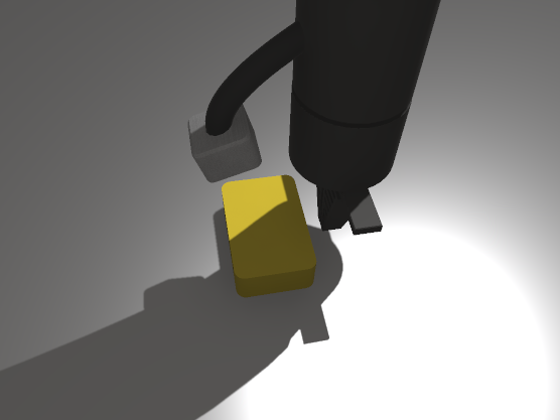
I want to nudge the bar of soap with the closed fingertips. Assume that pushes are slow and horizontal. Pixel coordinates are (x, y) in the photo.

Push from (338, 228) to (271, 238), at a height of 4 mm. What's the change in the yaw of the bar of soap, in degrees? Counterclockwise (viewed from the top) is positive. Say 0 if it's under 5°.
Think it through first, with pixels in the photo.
In the photo, it goes mostly left.
The center of mass is at (266, 233). Projected to the push's height, it's at (266, 239).
The push's line passes through the center of mass.
Pushing left, through the center of mass, slides it with almost no turn.
Answer: 0
